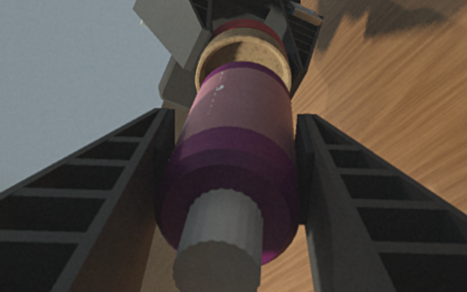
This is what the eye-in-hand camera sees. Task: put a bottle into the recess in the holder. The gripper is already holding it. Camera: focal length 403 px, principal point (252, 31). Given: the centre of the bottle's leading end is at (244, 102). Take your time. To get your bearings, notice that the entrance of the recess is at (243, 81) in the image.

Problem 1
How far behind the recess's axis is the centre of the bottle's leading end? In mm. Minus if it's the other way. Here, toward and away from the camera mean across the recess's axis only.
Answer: -3.8

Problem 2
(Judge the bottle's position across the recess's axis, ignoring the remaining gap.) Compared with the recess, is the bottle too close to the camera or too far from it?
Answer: Too close

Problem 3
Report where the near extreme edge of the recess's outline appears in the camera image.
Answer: (244, 42)

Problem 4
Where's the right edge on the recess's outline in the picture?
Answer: (284, 81)

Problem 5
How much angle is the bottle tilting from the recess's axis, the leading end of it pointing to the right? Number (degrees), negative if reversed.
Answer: +4.0

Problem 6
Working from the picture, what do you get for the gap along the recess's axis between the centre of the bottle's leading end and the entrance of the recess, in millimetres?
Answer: 24.2

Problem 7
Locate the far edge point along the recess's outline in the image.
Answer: (243, 118)

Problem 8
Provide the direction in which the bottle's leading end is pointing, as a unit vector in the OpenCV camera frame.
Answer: [0.05, -0.28, 0.96]

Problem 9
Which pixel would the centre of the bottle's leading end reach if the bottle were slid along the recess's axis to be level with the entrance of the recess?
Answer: (244, 71)

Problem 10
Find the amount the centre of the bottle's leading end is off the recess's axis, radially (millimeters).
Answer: 3.8
